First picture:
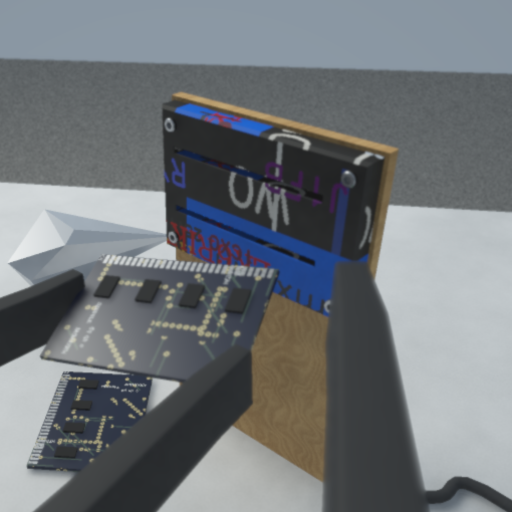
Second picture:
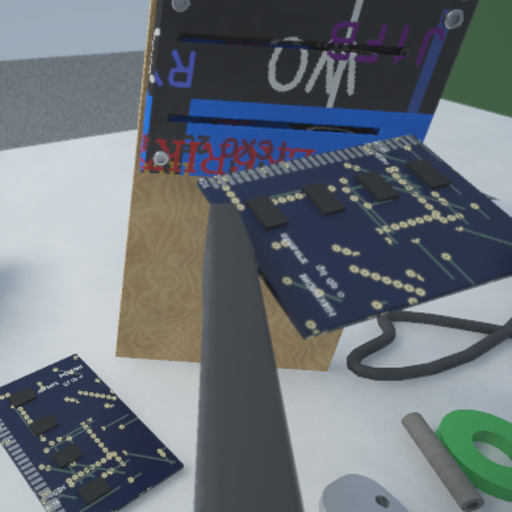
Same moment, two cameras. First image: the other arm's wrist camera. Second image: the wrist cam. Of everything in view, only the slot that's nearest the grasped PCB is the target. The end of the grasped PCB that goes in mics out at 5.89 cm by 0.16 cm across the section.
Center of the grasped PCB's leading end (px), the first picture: (185, 262)
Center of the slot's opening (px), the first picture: (239, 233)
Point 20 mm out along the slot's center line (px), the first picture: (198, 255)
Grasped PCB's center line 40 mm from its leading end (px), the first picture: (135, 365)
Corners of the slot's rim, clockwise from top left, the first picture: (176, 205), (313, 260), (312, 266), (176, 210)
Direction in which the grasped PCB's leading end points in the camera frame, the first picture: [0.34, -0.74, 0.58]
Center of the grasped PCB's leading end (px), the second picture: (309, 157)
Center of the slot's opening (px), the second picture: (274, 125)
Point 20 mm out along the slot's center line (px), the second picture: (294, 150)
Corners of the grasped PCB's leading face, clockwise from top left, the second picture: (201, 178), (408, 134), (405, 139), (199, 183)
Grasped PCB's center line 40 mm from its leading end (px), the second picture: (430, 285)
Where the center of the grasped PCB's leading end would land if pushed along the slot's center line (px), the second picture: (279, 121)
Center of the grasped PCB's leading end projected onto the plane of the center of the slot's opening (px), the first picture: (242, 232)
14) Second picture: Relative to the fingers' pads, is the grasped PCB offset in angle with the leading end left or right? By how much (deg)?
Left, 21°
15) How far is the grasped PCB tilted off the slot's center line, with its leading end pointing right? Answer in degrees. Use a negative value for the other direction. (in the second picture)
-21
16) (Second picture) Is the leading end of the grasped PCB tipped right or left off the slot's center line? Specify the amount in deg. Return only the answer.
Left, 21°
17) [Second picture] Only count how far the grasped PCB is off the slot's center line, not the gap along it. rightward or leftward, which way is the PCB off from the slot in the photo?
rightward
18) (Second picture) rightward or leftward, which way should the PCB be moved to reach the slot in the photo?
leftward
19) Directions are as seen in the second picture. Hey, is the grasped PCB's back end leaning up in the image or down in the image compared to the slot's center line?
Down
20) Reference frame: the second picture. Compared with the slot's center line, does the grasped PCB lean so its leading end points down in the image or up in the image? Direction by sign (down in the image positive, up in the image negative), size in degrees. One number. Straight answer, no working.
-17
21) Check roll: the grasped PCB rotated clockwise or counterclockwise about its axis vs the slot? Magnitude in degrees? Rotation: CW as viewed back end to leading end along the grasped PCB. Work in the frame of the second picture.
Counterclockwise, 4°
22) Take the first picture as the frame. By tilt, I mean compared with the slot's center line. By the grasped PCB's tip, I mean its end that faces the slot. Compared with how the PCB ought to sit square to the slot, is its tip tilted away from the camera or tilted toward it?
Away from the camera
